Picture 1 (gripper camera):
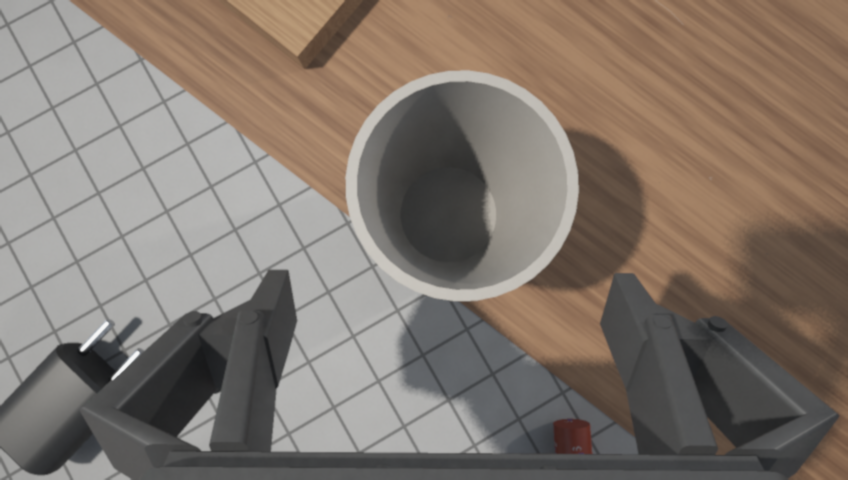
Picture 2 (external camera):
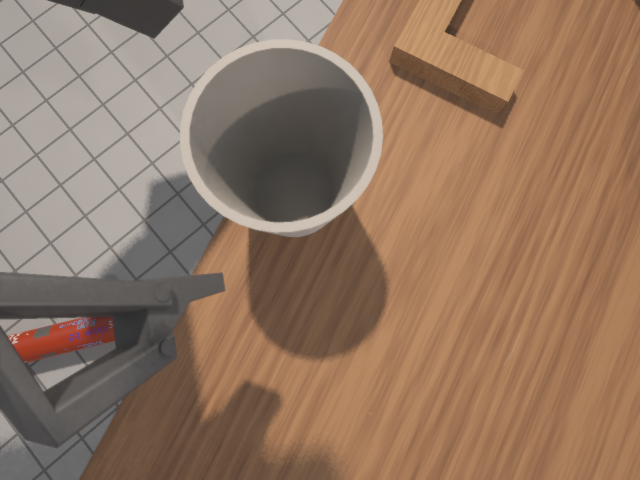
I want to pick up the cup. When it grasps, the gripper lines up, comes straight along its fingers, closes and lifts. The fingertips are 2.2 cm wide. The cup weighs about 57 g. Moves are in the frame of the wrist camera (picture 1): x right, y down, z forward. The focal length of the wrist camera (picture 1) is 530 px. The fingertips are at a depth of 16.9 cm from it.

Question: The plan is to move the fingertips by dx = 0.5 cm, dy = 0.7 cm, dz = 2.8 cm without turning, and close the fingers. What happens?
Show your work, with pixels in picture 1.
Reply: Open fingertips: (326, 308) and (595, 311)
Their height above the table: 5.1 cm
Way in: clear.
The fingers overlap it by 0.1 cm from their tips.
They only catch its edge, so the first finger pushes it aside.
Answer: A finger catches its edge, and pushes it aside.
